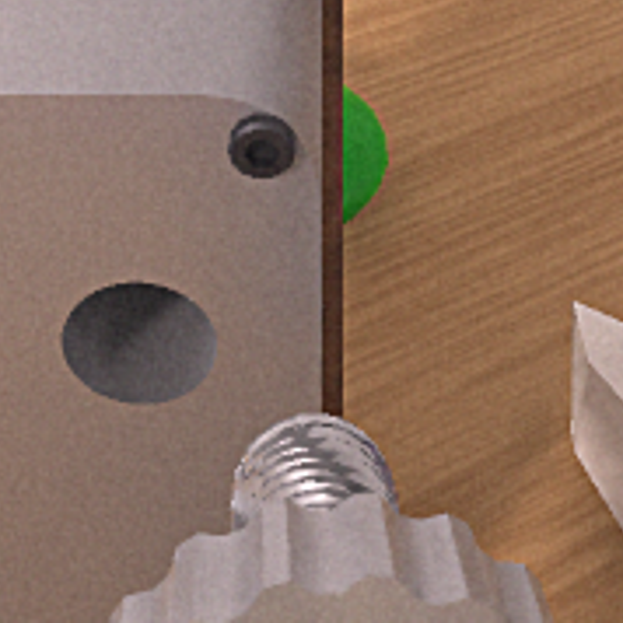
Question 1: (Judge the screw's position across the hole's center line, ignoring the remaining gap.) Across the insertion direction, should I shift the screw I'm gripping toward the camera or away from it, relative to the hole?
I should shift it toward the camera.
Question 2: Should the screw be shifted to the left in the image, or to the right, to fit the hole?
It should be shifted to the left.
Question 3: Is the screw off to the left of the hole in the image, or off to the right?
It's off to the right.
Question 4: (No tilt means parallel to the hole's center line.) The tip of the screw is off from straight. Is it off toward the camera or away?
away
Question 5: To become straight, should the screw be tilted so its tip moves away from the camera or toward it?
It should be tilted so its tip moves toward the camera.
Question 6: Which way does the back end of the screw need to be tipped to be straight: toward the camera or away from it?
The back end needs to be tipped away from the camera.
